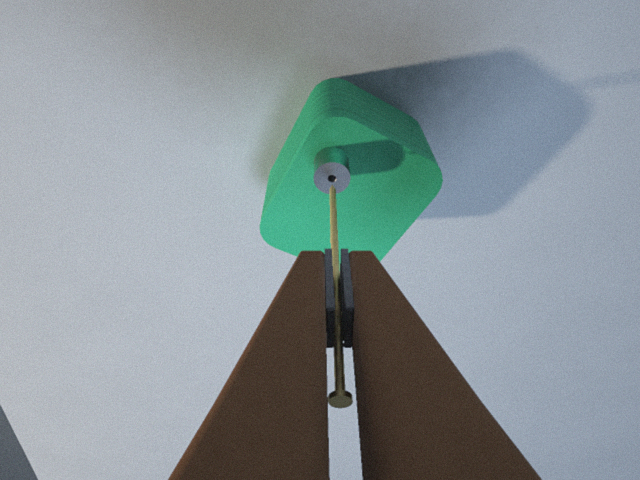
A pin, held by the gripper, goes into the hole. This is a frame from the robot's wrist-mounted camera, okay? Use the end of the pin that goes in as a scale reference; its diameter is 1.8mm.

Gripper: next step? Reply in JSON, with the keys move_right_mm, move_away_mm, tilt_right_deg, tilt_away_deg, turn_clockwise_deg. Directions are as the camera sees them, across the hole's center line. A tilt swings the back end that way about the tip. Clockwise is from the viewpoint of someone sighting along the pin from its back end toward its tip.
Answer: {"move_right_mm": 0.0, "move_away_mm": 0.0, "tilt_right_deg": 0, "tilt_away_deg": 0, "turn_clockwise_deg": 0}

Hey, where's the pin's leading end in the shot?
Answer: x=332, y=184

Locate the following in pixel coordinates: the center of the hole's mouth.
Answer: x=331, y=178

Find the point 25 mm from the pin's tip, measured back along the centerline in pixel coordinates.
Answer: x=334, y=240

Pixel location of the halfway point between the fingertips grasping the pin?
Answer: x=335, y=266

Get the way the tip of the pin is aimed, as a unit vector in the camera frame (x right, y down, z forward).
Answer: [0.01, -0.64, 0.77]

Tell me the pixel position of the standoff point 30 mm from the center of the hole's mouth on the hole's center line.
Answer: x=335, y=245

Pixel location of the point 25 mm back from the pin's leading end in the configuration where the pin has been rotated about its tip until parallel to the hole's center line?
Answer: x=335, y=240

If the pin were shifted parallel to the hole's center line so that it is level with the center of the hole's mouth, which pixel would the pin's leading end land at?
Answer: x=332, y=178
